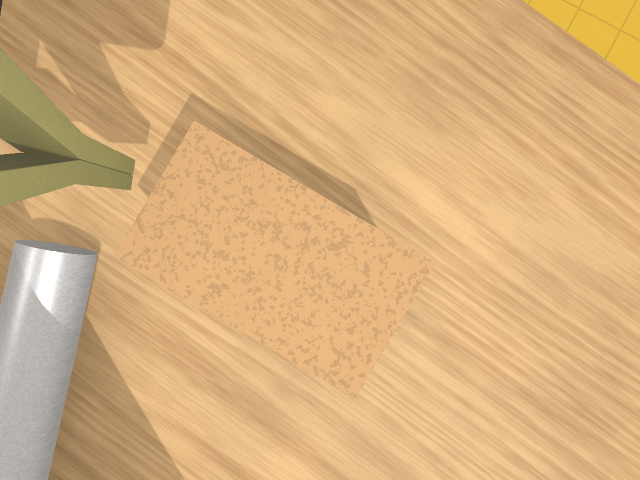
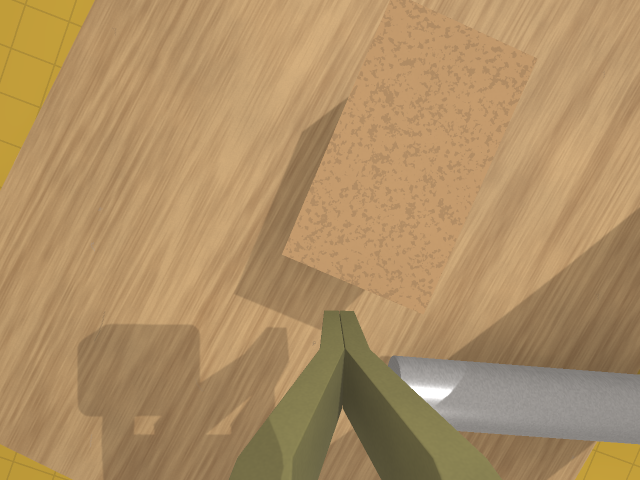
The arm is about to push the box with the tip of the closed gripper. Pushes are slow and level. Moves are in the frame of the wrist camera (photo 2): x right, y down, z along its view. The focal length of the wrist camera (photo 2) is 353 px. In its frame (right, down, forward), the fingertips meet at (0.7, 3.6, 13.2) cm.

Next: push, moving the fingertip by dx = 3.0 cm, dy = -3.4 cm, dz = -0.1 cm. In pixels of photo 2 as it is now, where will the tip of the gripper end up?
(418, 247)

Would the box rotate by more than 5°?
Yes
